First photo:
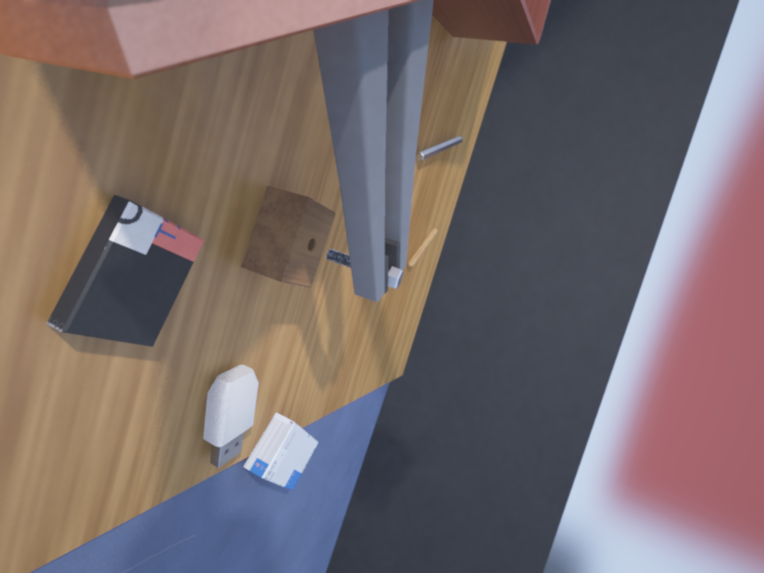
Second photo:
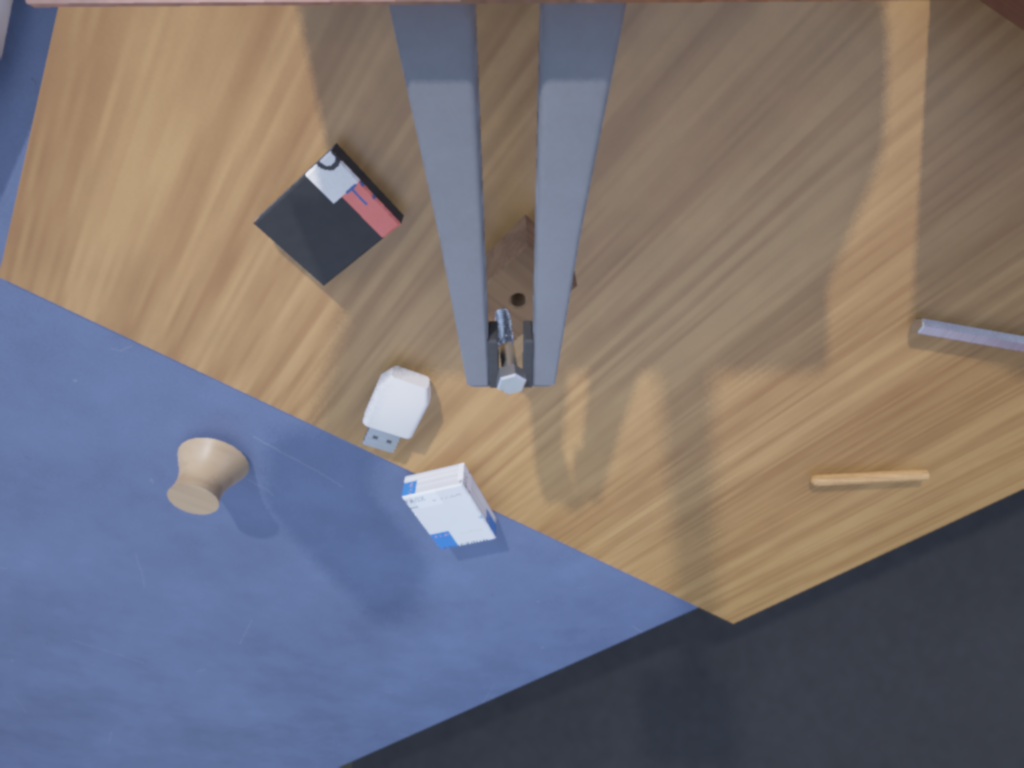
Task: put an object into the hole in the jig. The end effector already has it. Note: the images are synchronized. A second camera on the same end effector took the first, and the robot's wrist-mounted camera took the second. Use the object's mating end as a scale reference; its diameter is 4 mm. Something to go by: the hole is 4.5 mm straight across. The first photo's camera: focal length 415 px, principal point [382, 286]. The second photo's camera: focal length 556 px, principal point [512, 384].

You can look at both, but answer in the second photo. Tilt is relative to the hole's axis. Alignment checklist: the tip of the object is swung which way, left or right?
left
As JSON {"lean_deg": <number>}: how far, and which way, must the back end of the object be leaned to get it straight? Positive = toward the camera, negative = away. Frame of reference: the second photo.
{"lean_deg": 7}
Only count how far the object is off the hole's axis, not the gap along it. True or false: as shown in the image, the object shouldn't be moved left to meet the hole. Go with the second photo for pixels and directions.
True
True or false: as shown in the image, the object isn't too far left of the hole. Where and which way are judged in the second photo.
False
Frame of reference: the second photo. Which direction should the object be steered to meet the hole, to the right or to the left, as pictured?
It should be steered to the right.
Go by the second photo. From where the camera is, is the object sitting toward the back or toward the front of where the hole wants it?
front
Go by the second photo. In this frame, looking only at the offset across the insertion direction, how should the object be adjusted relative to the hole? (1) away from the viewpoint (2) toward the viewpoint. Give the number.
1
